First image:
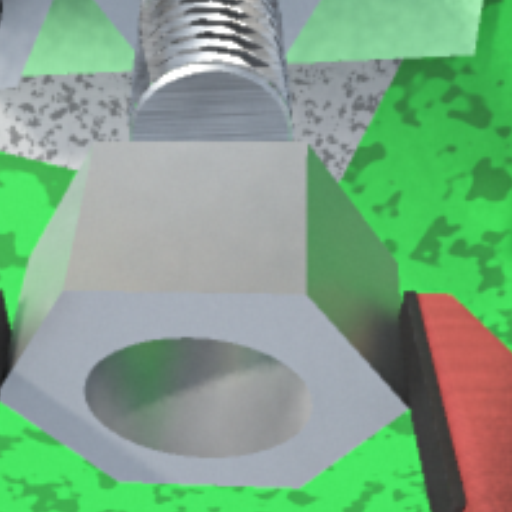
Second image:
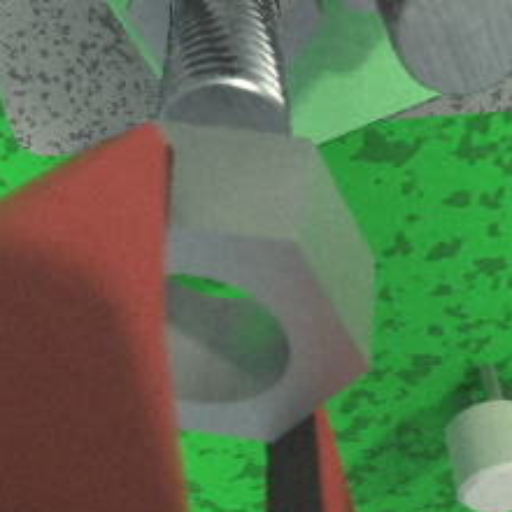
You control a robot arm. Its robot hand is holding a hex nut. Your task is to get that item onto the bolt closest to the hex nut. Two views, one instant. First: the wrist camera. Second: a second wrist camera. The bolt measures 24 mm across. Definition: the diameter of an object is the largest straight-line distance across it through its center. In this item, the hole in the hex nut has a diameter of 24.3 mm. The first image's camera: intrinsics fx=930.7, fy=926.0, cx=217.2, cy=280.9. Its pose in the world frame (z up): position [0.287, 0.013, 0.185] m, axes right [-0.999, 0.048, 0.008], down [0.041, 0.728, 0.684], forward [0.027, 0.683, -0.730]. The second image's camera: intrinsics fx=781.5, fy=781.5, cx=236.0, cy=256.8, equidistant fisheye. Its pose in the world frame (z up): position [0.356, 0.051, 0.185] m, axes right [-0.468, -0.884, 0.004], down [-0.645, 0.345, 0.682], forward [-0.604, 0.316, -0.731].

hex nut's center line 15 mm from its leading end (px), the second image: (201, 314)

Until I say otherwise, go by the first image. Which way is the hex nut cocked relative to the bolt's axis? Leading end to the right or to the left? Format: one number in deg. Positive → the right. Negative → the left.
4

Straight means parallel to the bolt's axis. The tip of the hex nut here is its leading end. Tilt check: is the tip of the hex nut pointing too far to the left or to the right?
right
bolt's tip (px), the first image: (210, 138)
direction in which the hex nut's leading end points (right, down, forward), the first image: [0.06, -0.78, 0.62]
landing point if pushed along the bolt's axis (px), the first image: (210, 138)
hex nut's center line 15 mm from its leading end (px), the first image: (201, 361)
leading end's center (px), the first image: (210, 258)
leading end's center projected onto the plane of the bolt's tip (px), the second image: (222, 138)

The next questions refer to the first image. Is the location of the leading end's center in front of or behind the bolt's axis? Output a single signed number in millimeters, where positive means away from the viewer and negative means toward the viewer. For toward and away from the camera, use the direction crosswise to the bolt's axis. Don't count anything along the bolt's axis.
0
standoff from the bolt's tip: 25 mm

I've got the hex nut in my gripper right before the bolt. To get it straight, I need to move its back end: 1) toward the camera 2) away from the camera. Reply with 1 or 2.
1
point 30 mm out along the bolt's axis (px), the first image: (211, 284)
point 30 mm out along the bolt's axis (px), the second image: (220, 261)
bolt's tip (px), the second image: (222, 139)
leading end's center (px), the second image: (221, 238)
